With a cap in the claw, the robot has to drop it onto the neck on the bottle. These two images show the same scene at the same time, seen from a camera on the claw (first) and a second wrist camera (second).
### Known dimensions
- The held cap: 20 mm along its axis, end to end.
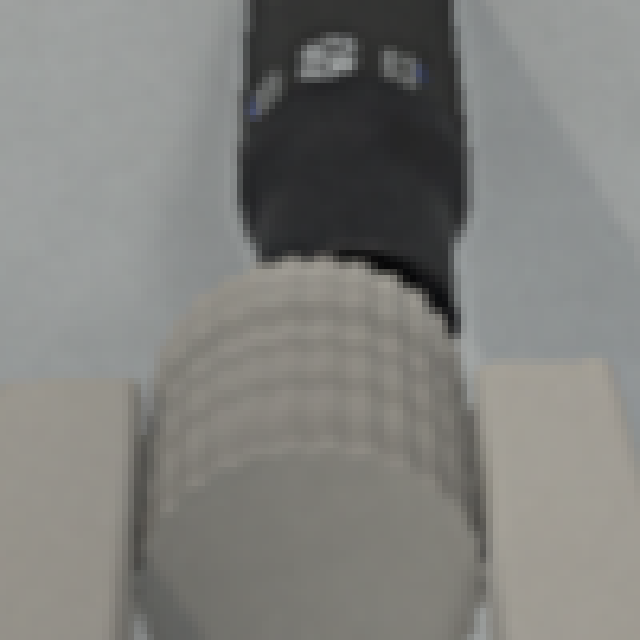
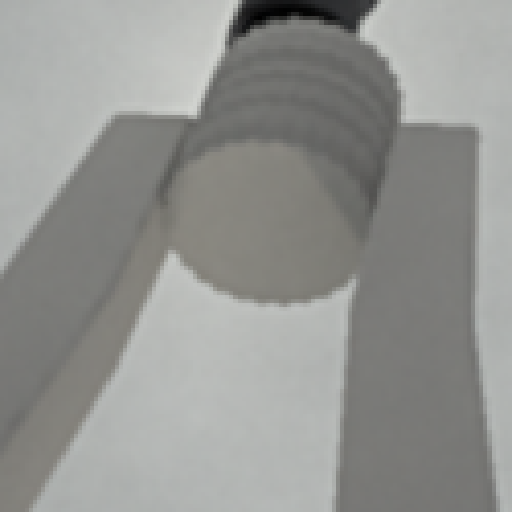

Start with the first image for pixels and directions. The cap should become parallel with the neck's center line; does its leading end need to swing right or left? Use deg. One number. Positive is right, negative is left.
1
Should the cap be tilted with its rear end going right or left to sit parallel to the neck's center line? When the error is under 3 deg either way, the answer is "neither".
neither
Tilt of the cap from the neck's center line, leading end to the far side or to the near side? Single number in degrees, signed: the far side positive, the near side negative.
2
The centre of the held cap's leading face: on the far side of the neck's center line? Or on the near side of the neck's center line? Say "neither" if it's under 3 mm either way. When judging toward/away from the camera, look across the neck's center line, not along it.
neither
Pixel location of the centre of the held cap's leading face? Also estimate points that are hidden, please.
[308, 389]
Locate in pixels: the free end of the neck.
[357, 330]
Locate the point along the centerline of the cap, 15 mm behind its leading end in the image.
[310, 531]
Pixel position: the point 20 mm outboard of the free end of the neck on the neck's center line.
[362, 517]
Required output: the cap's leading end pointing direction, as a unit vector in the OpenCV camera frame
[-0.04, -0.40, 0.92]
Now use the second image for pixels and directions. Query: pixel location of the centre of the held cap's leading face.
[307, 97]
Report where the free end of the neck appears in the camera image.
[289, 50]
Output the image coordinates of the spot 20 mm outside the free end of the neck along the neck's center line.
[253, 161]
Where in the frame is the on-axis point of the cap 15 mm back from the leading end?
[279, 189]
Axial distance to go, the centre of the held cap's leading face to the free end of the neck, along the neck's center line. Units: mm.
7.7 mm
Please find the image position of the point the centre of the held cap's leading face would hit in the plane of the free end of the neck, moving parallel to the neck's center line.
[319, 57]
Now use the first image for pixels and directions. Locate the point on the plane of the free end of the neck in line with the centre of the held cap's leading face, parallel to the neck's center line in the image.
[309, 322]
